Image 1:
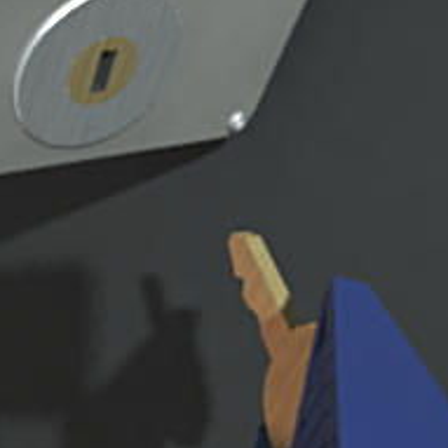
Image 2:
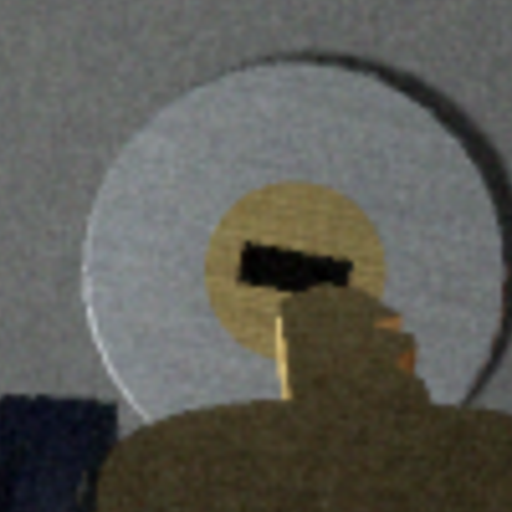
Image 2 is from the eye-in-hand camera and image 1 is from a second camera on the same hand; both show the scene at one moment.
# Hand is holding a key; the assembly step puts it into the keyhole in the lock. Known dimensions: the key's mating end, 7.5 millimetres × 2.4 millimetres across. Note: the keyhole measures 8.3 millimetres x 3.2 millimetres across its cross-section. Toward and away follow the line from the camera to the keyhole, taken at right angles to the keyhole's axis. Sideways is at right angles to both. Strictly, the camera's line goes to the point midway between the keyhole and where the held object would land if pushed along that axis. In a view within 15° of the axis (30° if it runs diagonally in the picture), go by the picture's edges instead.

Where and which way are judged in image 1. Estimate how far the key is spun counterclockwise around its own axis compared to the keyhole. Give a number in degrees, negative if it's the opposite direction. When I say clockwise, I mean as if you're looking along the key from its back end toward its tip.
8

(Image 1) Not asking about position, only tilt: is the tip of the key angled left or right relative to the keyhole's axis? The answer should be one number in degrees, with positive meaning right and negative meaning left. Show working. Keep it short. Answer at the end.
Tip at (237, 237)
20 mm back along its center line: (290, 348)
If it were straight, that would be at (321, 333)
The difference has a component of 32.7 px left
At about 7.15 px/mm, that's 32.7 / 7.15 = 4.6 mm
Its back end leans asin(4.6 / 20) = 13° that way, so its tip points right
So: 13

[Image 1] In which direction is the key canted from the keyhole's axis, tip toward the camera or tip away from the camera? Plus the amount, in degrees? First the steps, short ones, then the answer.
If it were straight, the key would be seen about 64° from end-on
It's seen about 59° from end-on
Its back end leans 64 - 59 = 5° toward the camera, so its tip points away from the camera
So: 5 degrees away

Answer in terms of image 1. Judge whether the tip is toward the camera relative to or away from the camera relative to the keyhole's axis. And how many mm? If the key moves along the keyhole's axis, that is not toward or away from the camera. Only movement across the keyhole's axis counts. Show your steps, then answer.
Tip at (237, 237), keyhole at (103, 71)
Gap along the axis ≈ 37.2 mm
Pushed straight in, it lands at (105, 86)
Its miss has a component of 12.5 px away from the camera
Scale that way ≈ 3.99 px/mm
Offset = 12.5 / 3.99 = 3.1 mm
So: 3.1 mm away

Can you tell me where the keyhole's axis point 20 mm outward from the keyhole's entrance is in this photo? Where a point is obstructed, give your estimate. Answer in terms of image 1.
(171, 149)

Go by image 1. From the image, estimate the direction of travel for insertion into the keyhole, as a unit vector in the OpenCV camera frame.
[-0.59, -0.70, 0.40]

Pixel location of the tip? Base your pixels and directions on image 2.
(339, 305)

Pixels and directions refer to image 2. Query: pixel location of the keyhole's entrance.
(294, 272)

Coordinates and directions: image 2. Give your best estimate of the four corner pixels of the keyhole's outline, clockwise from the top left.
(243, 240), (353, 261), (345, 303), (235, 282)

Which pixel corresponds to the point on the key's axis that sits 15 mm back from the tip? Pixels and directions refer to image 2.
(356, 398)

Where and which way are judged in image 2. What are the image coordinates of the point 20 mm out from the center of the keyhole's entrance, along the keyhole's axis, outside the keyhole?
(289, 295)

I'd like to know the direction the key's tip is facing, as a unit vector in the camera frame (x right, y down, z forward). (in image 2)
[-0.01, -0.30, 0.95]

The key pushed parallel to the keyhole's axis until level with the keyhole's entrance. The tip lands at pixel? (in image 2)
(338, 259)
